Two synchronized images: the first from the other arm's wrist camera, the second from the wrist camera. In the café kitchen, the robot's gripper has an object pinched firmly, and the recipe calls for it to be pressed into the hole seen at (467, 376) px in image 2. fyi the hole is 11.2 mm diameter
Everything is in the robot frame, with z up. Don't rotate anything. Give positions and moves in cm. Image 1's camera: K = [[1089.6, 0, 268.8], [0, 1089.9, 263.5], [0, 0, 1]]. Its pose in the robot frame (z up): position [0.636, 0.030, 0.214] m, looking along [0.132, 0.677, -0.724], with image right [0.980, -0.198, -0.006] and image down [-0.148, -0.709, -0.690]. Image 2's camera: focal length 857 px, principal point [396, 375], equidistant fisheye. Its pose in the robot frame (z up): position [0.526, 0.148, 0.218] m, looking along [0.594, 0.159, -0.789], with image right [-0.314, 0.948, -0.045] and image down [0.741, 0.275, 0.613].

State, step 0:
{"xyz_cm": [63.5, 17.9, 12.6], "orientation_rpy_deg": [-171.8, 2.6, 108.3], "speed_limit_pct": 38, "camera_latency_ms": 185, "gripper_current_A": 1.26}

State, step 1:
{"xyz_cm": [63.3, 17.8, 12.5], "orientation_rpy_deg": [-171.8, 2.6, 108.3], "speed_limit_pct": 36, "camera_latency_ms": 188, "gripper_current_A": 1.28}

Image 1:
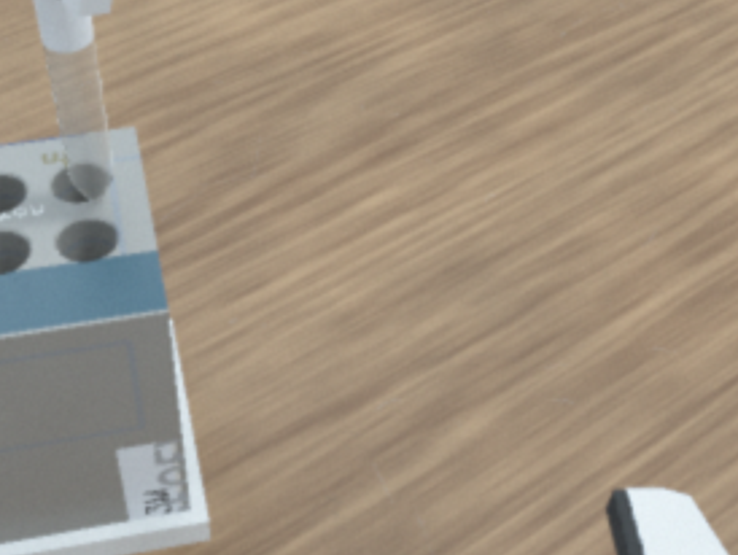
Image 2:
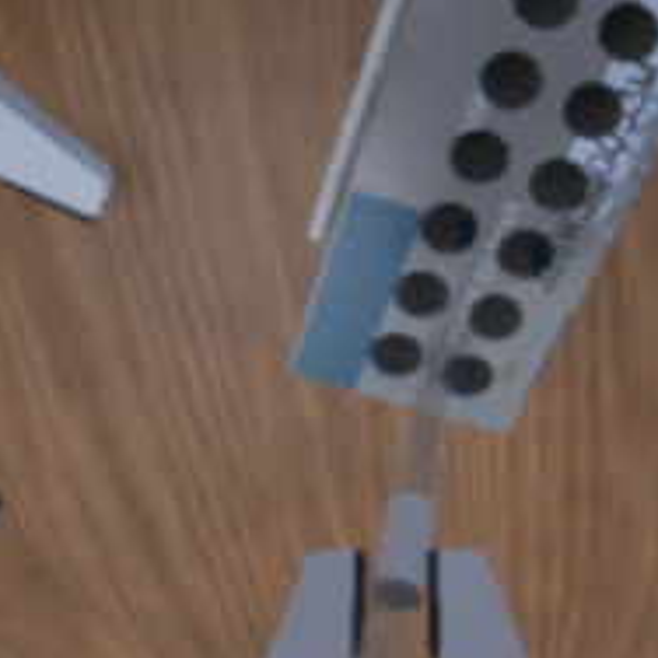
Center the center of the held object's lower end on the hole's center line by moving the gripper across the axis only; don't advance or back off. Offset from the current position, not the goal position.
[-0.3, 0.6, 0.0]
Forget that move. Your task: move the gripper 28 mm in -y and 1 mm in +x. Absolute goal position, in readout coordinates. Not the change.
[63.4, 15.0, 12.5]
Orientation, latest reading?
[-171.8, 2.6, 108.3]
